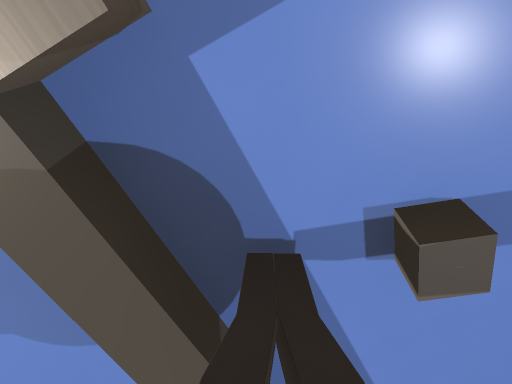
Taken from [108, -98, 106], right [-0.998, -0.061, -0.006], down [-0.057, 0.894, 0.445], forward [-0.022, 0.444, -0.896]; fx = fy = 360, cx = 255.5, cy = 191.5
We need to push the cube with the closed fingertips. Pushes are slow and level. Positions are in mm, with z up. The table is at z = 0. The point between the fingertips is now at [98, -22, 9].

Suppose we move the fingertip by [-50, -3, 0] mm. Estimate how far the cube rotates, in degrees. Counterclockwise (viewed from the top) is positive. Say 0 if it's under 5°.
42

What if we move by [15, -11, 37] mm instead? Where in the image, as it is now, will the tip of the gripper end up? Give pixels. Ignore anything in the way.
[217, 330]

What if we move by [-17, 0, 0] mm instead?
[324, 270]

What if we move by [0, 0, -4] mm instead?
[272, 260]
